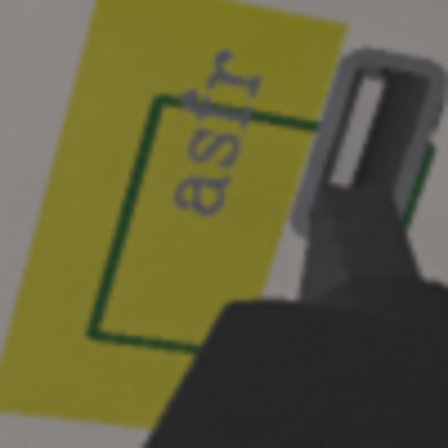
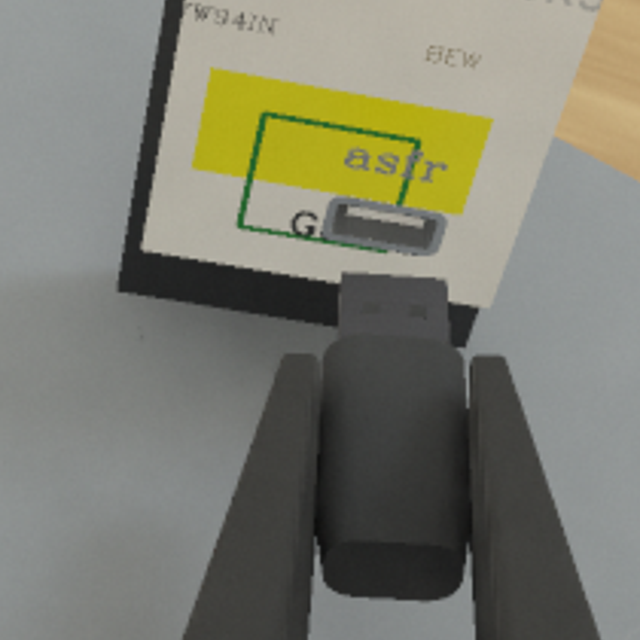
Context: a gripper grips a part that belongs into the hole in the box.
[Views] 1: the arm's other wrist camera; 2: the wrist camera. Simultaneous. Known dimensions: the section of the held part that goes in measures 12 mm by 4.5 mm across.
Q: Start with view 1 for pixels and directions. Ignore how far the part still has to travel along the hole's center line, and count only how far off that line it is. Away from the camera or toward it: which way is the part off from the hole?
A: toward
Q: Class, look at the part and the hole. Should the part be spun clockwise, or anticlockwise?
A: clockwise
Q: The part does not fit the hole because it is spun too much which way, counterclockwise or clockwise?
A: counterclockwise
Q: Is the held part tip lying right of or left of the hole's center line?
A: left
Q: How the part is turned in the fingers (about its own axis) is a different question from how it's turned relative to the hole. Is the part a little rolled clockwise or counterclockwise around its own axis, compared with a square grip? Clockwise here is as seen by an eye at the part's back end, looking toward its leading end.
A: clockwise
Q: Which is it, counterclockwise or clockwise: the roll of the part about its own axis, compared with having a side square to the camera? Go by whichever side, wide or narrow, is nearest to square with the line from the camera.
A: clockwise
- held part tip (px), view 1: [339, 268]
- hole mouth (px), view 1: [368, 150]
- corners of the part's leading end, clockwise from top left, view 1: [316, 181], [392, 185], [361, 350], [287, 348]
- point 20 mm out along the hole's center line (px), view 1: [425, 322]
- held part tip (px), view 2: [392, 288]
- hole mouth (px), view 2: [384, 226]
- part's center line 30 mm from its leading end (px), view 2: [393, 501]
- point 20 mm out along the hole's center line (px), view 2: [383, 344]
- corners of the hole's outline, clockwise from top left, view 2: [338, 202], [438, 219], [429, 249], [330, 232]
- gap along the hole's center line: 15 mm
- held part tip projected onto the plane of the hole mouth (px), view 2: [392, 199]
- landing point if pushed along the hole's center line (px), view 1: [301, 137]
